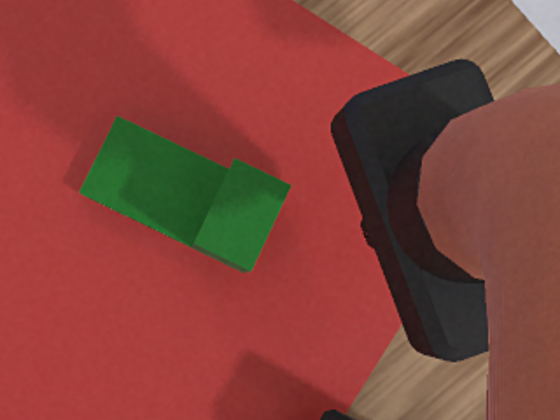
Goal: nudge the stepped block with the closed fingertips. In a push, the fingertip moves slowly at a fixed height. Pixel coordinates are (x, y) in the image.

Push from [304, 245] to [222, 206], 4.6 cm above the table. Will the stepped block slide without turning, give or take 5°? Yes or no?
Yes
